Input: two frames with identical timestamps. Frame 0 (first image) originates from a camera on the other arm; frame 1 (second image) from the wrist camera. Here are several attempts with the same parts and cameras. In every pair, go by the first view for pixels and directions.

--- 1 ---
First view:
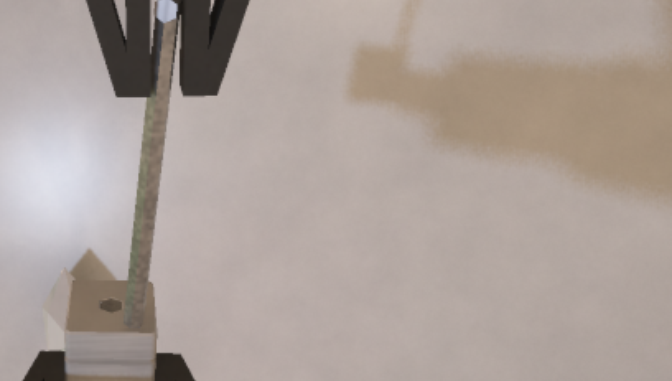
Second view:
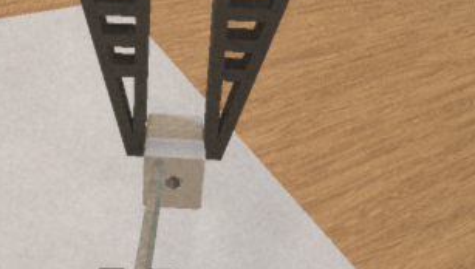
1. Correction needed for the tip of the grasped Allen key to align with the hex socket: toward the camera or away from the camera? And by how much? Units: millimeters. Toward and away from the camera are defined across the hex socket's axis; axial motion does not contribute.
away, 5.6 mm
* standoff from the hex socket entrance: 0.2 mm

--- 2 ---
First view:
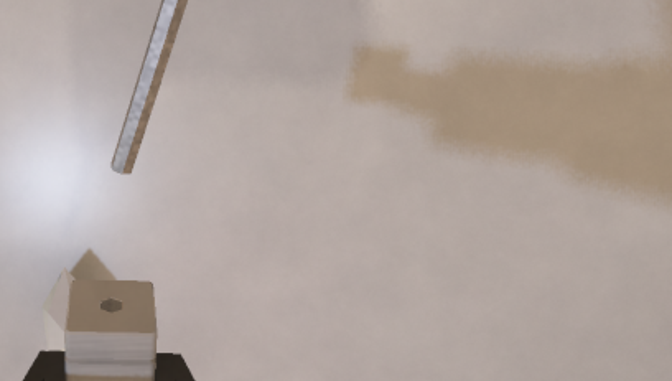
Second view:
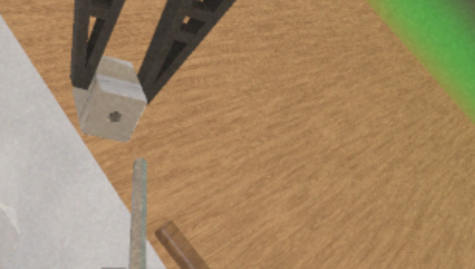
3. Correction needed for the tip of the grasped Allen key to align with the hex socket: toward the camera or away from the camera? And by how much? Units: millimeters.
away, 6.1 mm
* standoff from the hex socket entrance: 29.4 mm

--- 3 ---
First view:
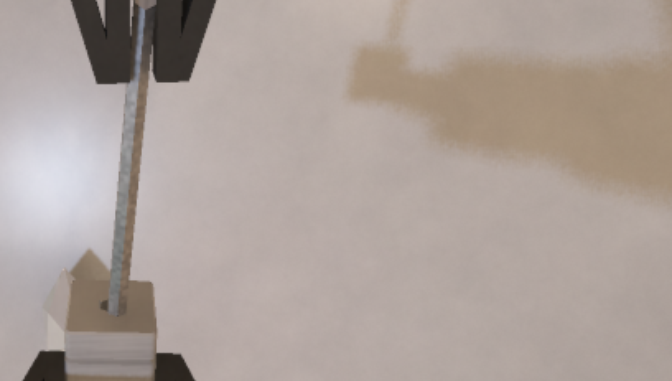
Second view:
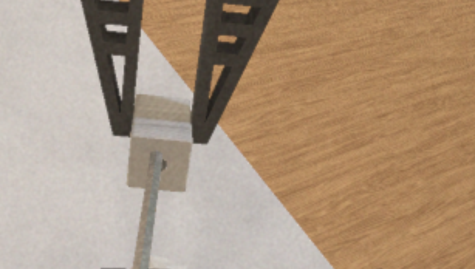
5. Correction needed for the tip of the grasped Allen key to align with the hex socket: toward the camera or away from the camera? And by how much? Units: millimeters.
away, 3.6 mm
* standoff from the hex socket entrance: 1.1 mm
